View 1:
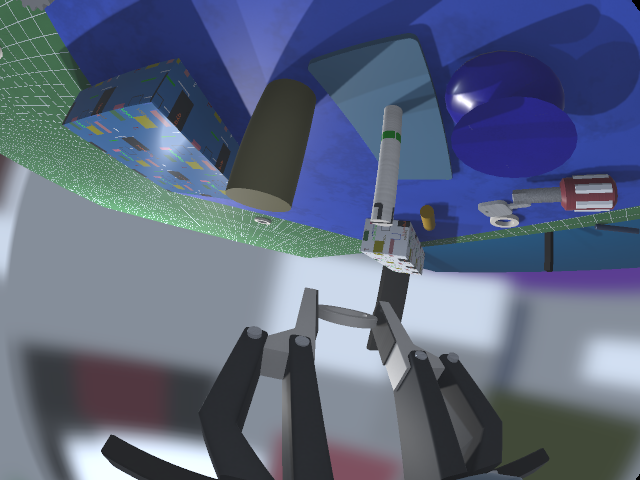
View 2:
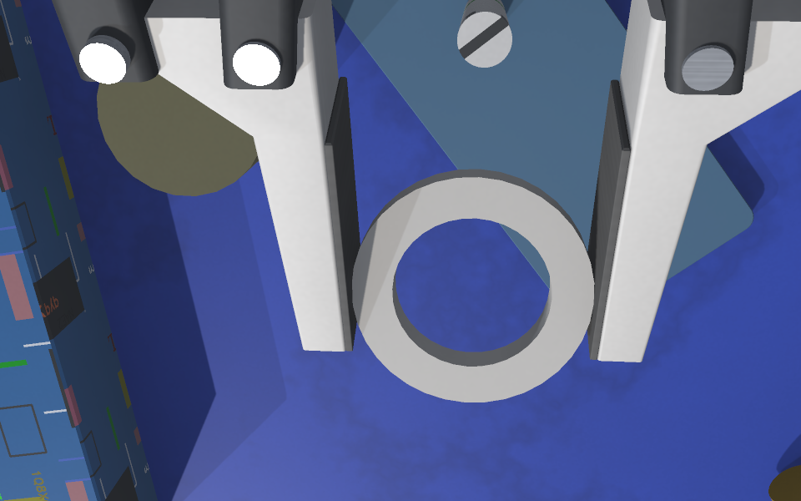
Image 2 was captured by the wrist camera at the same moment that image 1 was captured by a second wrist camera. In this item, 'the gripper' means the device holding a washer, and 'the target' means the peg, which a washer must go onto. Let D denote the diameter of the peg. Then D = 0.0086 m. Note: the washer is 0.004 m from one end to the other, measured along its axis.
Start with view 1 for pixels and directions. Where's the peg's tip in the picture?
[381, 223]
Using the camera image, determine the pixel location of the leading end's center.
[346, 311]
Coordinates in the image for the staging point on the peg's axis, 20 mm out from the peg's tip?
[373, 274]
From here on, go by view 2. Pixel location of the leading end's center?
[472, 282]
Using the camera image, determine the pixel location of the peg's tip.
[484, 39]
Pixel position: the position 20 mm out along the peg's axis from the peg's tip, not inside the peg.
[484, 54]
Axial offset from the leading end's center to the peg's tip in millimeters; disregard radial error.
37.7 mm
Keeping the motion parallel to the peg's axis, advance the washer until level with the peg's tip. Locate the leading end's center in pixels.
[474, 204]
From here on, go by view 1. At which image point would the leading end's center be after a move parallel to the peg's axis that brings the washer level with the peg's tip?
[361, 234]
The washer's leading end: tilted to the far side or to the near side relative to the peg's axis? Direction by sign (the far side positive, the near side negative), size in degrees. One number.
-1
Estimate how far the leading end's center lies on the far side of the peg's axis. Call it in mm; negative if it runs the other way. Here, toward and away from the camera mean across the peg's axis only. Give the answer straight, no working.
25.7
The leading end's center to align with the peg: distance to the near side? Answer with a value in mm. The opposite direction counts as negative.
25.7
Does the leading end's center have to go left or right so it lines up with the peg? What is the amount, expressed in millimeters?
right, 7.8 mm
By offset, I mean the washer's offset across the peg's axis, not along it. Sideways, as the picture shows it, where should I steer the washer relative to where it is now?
Further right
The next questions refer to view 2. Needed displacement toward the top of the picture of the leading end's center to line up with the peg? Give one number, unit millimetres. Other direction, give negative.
26.8
